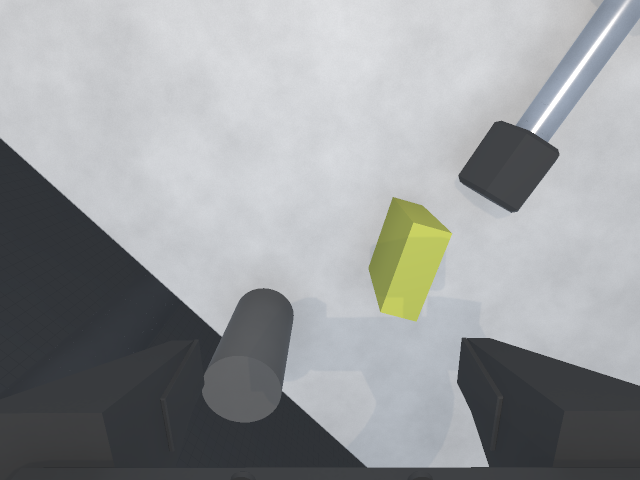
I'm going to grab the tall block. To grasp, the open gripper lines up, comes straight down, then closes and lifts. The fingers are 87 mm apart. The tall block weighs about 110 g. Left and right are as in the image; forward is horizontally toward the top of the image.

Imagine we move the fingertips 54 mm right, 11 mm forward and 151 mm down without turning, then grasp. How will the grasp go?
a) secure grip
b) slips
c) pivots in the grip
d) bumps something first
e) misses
a

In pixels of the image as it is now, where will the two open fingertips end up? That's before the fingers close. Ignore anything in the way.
(343, 218) and (467, 216)

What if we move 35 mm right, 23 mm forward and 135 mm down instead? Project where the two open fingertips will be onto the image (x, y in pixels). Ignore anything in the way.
(314, 206) and (448, 204)

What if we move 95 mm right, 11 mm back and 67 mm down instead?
(428, 303) and (601, 301)
